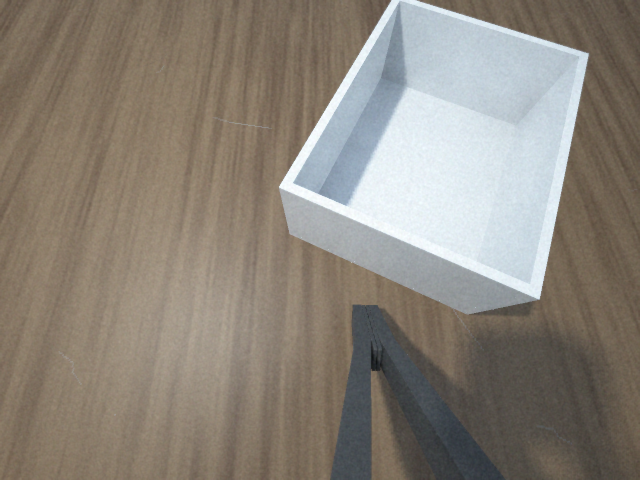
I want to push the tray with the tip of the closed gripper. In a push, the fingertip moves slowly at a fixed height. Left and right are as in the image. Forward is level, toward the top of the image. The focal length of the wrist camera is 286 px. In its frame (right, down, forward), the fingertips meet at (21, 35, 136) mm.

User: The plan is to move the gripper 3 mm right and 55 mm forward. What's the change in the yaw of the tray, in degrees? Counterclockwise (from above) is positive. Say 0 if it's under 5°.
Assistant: -11
